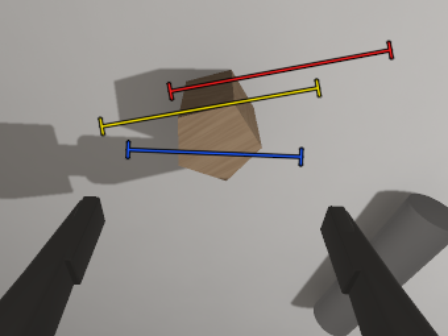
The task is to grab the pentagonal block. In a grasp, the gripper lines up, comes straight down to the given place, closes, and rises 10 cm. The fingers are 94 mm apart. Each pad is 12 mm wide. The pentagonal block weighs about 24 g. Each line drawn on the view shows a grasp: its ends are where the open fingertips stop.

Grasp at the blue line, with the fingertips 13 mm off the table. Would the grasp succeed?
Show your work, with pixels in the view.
Open fingertips: [128, 149] and [301, 156]
Way in: clear.
The fingers overlap it by 28 mm from their tips.
They only catch its edge, so the first finger pushes it aside.
Answer: No
